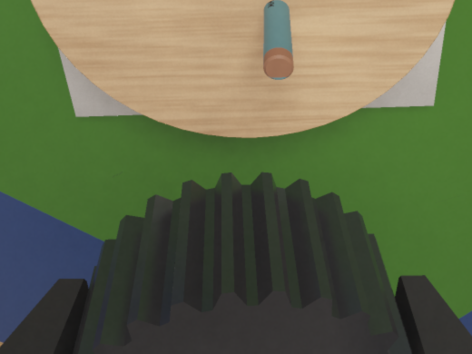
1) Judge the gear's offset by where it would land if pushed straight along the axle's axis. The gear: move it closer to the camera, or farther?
Farther

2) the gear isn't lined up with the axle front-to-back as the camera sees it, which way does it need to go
back, away from the camera

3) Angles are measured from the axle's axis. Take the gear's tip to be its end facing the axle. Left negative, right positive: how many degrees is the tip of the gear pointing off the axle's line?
-4°

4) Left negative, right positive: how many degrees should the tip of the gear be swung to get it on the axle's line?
4°

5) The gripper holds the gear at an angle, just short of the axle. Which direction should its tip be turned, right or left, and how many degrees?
Right, 4 degrees

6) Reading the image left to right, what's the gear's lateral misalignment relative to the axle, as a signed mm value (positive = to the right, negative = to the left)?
-9 mm

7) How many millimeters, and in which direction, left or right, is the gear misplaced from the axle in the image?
9 mm, left

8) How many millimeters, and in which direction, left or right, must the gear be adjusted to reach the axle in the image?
9 mm, right

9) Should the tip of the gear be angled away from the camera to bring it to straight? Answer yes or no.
no

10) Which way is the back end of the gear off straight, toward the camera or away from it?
Toward the camera, by 5°.

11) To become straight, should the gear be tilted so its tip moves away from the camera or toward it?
It should be tilted so its tip moves toward the camera.
